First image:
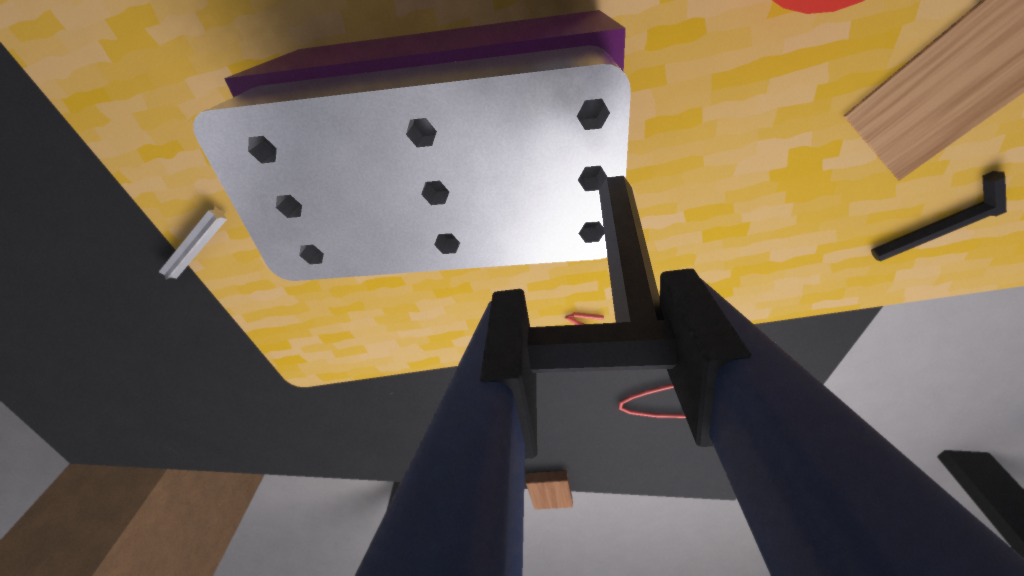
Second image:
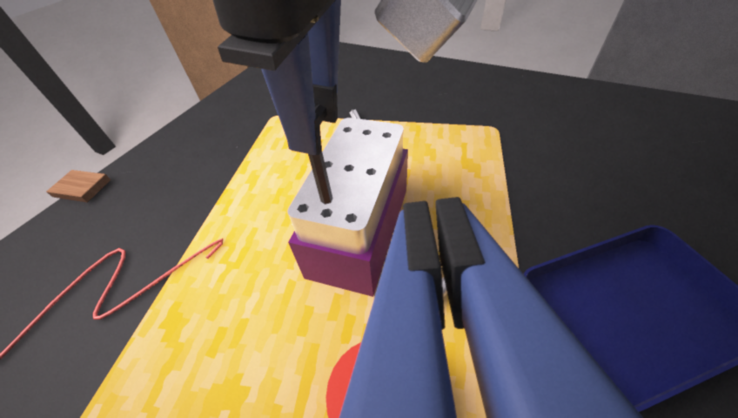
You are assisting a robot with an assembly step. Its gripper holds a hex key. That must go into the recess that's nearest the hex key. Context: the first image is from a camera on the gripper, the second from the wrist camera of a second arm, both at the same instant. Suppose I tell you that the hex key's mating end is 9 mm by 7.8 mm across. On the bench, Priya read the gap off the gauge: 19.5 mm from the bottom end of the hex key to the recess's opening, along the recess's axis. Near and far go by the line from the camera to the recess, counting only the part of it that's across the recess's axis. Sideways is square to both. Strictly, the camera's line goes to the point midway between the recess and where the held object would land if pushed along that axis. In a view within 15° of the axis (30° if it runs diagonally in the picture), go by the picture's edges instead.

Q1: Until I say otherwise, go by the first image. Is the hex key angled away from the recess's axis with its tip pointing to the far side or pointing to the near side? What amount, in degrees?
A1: 2° to the near side
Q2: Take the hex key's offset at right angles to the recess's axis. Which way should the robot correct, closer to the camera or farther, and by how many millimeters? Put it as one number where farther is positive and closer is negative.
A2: +3.8 mm
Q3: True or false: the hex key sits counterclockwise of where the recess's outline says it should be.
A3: True.
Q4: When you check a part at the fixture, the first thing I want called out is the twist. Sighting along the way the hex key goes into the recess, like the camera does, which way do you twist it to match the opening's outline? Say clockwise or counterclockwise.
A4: clockwise
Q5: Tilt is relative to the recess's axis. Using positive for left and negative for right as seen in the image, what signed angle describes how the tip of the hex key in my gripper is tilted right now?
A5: -5°
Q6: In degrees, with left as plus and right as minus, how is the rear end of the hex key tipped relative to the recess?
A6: +5°
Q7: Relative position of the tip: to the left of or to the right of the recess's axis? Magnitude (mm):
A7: 5.2 mm right
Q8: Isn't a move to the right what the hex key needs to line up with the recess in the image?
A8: No
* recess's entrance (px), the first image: (592,178)
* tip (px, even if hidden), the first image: (615,188)
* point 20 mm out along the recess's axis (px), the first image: (601,207)
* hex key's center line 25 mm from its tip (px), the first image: (624,239)
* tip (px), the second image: (327,200)
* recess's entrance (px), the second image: (326,213)
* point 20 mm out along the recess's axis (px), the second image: (322,195)
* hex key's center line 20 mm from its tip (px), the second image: (321,178)
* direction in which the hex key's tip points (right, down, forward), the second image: [0.09, 0.71, 0.70]
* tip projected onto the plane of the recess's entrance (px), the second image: (331,218)
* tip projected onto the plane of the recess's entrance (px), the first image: (604,162)
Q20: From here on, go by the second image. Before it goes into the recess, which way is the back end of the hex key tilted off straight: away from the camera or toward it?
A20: The back end is tilted 5° away from the camera.
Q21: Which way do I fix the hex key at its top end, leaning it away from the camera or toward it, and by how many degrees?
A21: Toward the camera, 5°
